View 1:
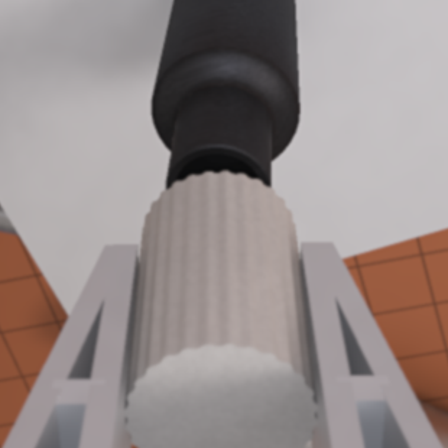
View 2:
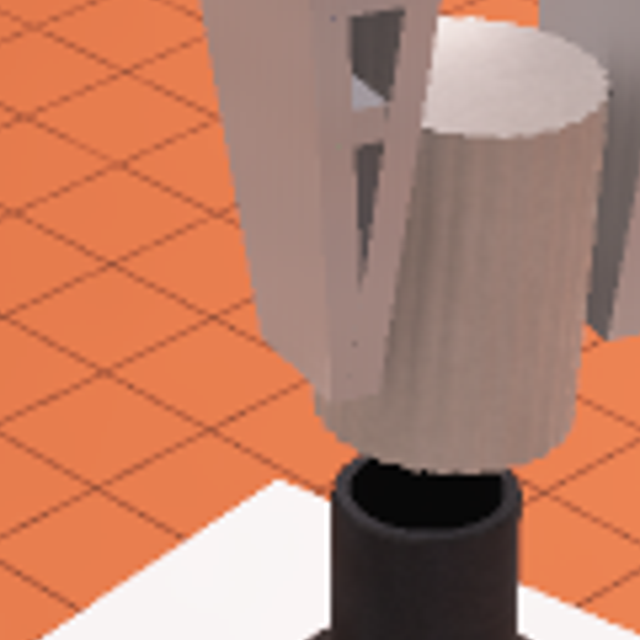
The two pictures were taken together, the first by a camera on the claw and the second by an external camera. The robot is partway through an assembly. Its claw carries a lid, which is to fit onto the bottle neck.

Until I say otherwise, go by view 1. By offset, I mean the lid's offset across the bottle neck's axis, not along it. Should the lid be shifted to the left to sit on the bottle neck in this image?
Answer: Yes
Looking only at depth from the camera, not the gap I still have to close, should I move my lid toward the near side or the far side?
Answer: Toward the near side.
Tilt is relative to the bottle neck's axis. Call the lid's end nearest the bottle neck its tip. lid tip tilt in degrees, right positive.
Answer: -3.6
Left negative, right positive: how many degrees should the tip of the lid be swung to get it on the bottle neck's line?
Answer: 3.6°
